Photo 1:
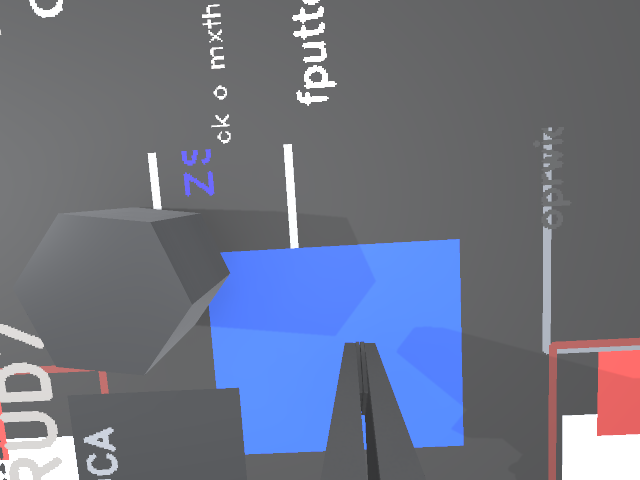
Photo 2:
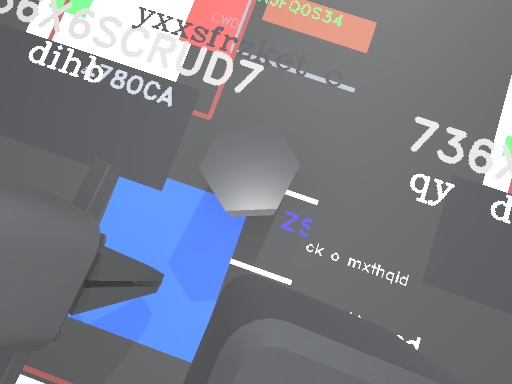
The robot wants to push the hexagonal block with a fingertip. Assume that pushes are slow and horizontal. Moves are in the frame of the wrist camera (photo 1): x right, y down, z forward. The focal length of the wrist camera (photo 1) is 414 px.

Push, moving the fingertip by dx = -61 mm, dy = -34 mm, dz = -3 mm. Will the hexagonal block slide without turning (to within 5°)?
No.

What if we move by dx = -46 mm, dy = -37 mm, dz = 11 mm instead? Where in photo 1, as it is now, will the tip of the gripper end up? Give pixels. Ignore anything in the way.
(223, 236)
